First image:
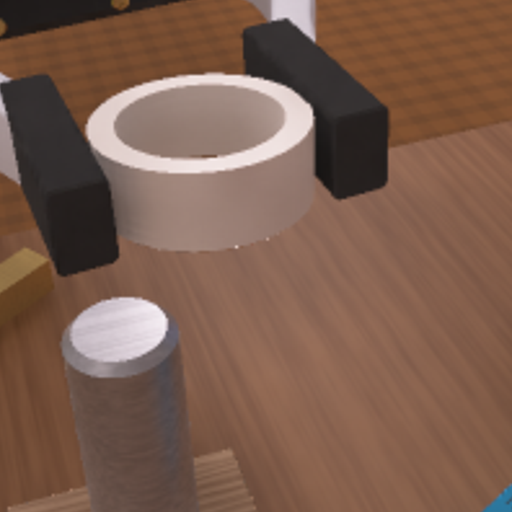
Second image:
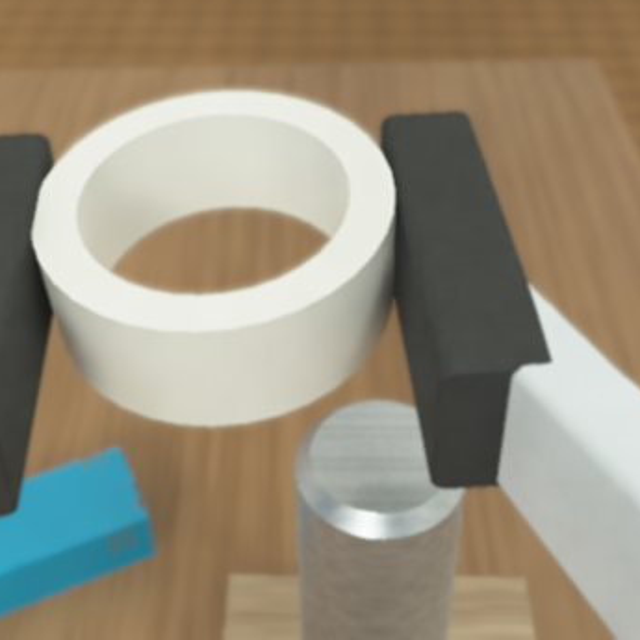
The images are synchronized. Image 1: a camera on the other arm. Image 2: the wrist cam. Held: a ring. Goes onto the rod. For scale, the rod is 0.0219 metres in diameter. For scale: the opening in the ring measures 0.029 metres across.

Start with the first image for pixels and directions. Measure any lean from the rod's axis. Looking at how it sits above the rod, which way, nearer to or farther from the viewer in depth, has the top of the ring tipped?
Away from the viewer
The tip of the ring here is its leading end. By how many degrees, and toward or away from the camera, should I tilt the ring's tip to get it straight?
4 degrees, away from the camera.
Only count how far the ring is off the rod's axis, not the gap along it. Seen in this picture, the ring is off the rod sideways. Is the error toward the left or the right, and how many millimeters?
Toward the right, 18.1 mm
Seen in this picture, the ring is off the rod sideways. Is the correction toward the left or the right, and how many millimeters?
Toward the left, 18.1 mm
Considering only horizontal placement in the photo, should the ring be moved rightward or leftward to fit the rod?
It should be moved leftward.
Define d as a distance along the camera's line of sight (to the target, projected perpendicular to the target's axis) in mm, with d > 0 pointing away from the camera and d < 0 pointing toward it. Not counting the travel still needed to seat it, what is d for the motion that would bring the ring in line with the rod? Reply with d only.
-1.1
